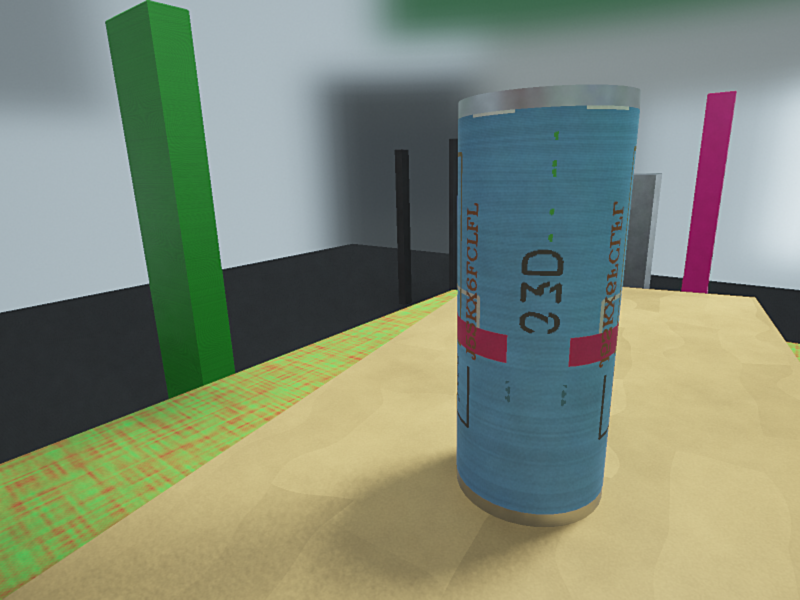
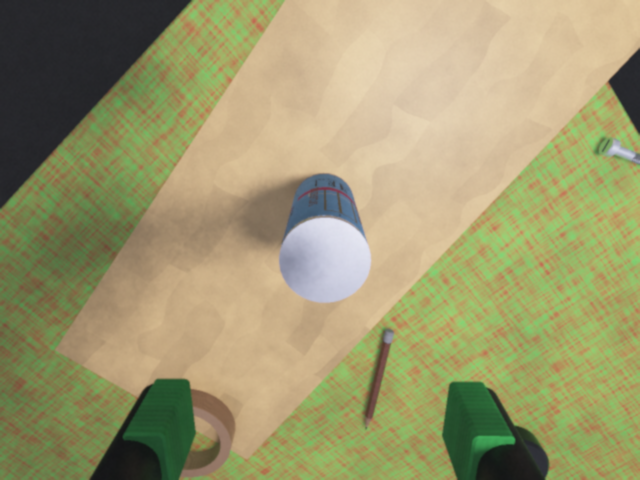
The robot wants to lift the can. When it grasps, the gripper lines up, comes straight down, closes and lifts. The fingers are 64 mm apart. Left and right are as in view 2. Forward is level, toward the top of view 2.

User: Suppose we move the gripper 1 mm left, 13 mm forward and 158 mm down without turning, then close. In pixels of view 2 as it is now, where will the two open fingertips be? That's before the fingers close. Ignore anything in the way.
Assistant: [266, 201] and [371, 202]

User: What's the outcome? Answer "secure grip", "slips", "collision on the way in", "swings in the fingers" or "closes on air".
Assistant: slips

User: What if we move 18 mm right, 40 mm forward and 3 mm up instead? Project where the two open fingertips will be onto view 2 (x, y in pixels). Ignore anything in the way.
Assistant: [252, 267] and [552, 269]

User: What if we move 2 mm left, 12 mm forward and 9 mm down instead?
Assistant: [190, 347] and [431, 349]

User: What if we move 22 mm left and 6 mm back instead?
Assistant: [110, 424] and [356, 426]

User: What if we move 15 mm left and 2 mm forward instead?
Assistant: [135, 401] and [388, 403]
